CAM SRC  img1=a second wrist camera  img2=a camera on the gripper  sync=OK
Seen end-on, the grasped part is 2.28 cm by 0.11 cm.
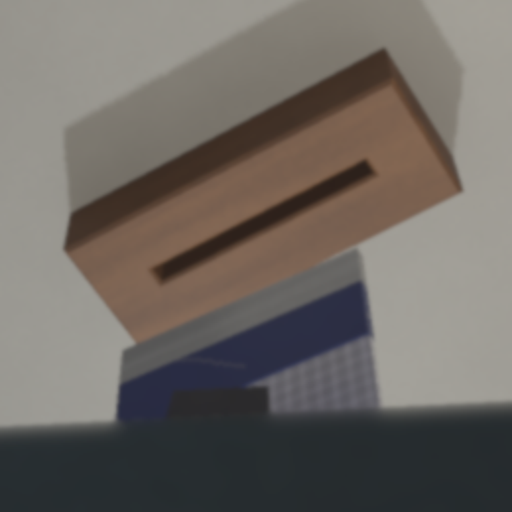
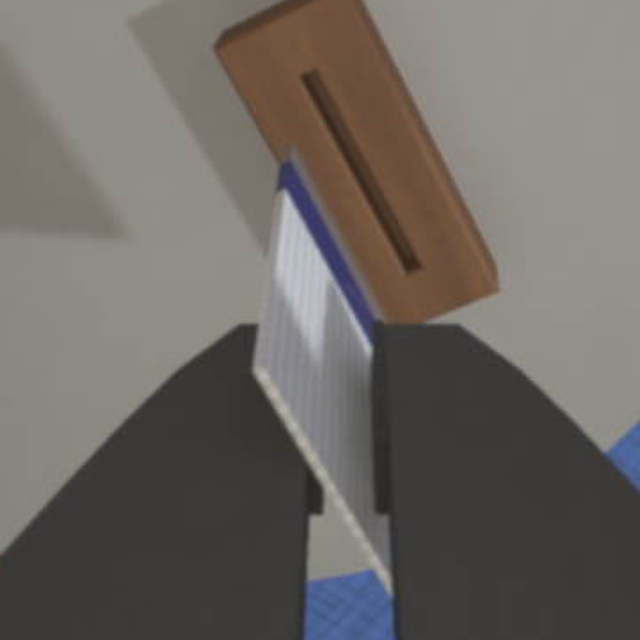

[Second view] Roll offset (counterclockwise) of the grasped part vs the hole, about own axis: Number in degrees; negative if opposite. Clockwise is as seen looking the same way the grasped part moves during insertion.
-2
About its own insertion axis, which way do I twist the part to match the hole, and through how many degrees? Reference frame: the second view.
Counterclockwise, through 2 degrees.
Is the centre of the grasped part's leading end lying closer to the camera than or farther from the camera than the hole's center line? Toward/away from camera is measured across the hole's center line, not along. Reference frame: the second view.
farther
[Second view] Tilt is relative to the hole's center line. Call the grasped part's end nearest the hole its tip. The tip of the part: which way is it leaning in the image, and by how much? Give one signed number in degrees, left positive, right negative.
4°
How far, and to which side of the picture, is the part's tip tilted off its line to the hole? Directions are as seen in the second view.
4° to the left
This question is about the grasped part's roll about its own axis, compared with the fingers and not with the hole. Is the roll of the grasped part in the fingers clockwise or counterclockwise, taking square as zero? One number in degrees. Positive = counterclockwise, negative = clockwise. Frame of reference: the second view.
26
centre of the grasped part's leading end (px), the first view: (239, 304)
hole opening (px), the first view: (261, 223)
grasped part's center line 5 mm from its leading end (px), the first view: (240, 346)
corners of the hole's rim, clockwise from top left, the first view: (151, 270), (365, 160), (375, 174), (161, 283)
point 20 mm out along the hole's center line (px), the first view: (267, 366)
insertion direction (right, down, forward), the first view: [0.00, -0.38, 0.92]
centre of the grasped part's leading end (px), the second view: (344, 251)
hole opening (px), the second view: (361, 176)
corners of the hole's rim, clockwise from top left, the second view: (298, 78), (314, 70), (420, 268), (405, 274)
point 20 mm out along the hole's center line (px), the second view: (348, 265)
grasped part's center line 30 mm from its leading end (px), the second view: (342, 444)
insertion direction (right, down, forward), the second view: [0.07, -0.47, 0.88]
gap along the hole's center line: 13 mm
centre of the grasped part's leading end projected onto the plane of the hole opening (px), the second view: (353, 196)
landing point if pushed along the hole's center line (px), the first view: (238, 216)
